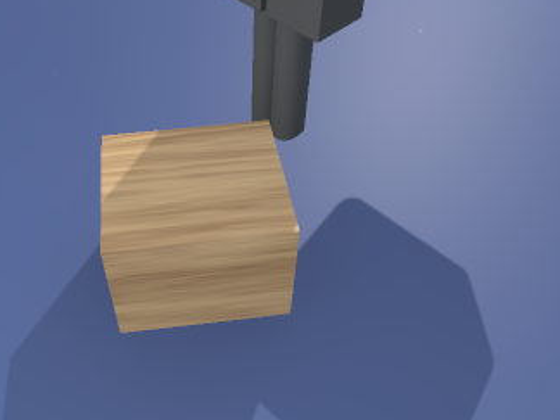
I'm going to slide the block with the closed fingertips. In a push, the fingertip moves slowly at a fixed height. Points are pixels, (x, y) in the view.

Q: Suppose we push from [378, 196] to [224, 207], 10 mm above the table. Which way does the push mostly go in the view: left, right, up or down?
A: left

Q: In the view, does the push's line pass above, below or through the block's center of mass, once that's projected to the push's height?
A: Above it

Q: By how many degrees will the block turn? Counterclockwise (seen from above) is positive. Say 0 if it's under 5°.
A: 25
